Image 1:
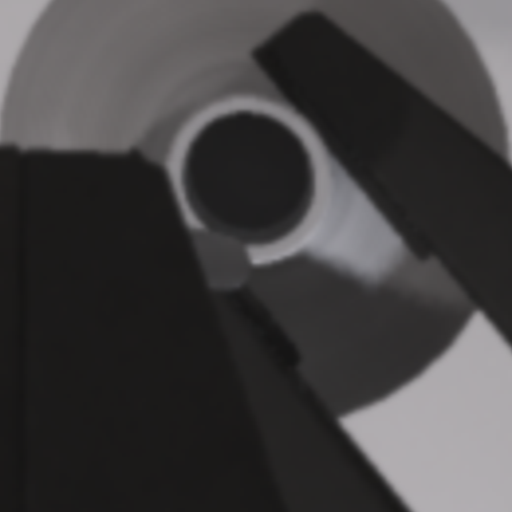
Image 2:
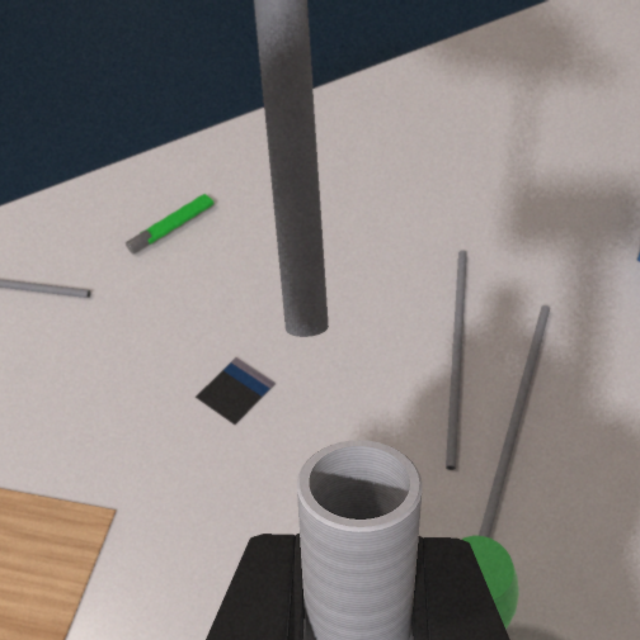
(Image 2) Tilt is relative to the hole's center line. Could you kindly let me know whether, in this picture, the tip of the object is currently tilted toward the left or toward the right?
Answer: The tip is tilted toward the right.

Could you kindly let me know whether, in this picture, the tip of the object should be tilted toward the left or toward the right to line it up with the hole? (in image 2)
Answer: The tip should be tilted toward the left.

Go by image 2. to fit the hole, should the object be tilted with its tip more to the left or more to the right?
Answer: left

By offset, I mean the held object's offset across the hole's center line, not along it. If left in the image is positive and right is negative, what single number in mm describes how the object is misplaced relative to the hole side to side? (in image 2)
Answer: +6 mm

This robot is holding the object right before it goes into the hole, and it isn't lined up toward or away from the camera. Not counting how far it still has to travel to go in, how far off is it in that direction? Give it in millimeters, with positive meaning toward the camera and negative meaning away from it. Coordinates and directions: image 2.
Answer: +3 mm

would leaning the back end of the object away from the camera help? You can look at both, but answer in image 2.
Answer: no

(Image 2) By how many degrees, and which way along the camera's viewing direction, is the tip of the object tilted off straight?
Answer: 9.0° toward the camera
